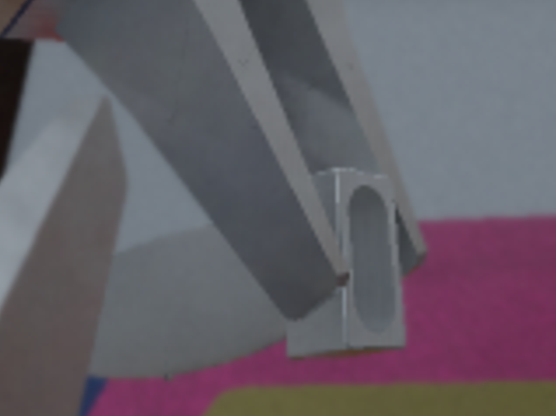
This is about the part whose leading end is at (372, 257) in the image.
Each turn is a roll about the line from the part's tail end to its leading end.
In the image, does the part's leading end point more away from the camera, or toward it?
Toward

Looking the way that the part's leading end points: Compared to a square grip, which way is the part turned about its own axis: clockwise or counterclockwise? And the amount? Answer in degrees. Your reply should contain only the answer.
Counterclockwise, 12°

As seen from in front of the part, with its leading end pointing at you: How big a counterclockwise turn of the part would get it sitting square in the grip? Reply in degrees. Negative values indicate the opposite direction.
12

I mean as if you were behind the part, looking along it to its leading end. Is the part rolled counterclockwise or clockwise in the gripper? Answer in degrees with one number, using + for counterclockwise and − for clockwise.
12
